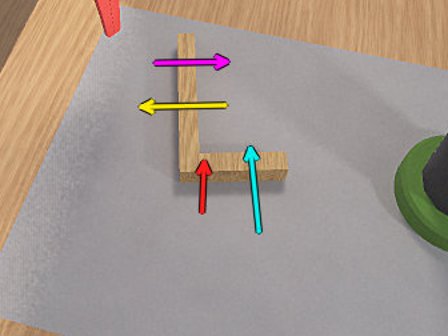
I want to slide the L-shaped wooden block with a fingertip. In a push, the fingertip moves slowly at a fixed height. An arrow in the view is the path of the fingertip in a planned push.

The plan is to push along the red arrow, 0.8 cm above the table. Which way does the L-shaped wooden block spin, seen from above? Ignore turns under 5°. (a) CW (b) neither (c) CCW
b
